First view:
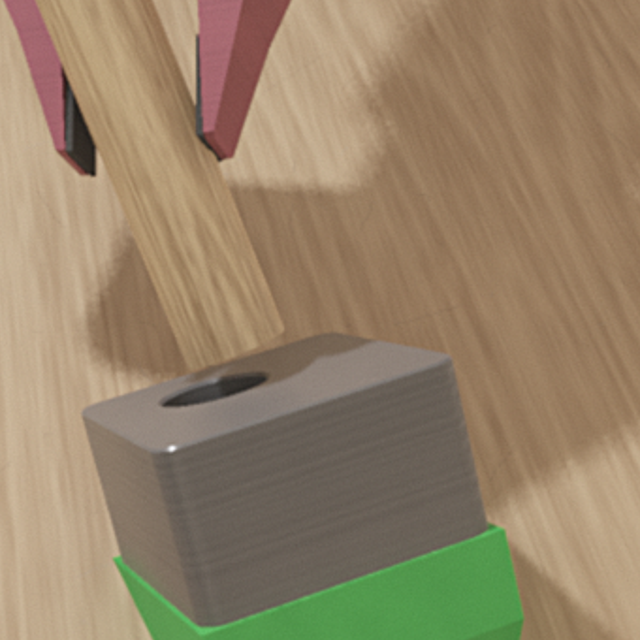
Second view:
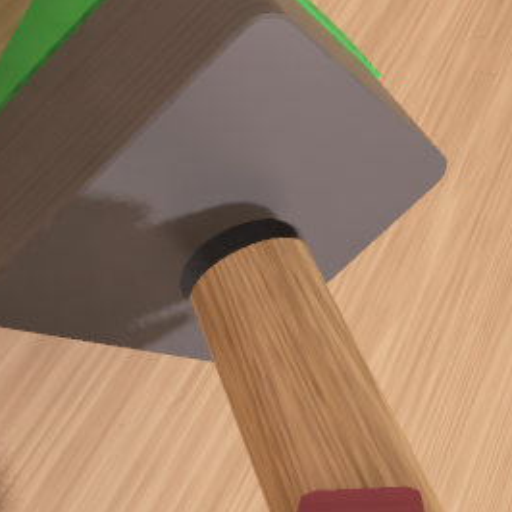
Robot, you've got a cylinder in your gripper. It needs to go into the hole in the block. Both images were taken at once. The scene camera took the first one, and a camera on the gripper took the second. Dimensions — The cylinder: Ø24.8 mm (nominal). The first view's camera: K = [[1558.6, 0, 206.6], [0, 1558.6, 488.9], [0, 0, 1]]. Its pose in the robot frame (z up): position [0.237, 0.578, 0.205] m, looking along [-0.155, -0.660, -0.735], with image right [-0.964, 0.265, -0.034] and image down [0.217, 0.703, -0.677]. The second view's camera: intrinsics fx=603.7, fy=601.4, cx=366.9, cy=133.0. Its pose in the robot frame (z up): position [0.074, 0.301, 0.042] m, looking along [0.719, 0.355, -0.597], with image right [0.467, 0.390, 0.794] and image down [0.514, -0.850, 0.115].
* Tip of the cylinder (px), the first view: x=236, y=348
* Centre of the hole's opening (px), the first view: x=214, y=389
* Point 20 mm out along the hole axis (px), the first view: x=193, y=309
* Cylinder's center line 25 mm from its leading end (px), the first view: x=196, y=251
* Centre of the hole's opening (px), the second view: x=244, y=265
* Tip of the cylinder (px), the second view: x=251, y=276
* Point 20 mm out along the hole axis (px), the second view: x=279, y=341
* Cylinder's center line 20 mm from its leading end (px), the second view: x=292, y=366
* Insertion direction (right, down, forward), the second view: [-0.47, -0.61, 0.64]
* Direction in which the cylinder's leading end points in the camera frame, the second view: [-0.47, -0.71, 0.53]
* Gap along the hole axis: 8.6 mm
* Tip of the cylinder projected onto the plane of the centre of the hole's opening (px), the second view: x=237, y=244
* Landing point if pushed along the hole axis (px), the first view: x=245, y=383

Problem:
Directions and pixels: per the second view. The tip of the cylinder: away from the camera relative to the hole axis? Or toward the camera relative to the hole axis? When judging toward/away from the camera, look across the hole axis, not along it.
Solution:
Toward

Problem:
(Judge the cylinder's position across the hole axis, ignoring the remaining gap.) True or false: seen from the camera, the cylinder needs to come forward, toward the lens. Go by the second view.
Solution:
False

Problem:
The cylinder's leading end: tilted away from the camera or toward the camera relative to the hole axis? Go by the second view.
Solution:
Toward

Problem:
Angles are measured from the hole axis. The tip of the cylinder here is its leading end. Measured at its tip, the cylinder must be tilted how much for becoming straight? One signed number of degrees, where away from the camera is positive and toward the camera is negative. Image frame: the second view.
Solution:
+8.4°
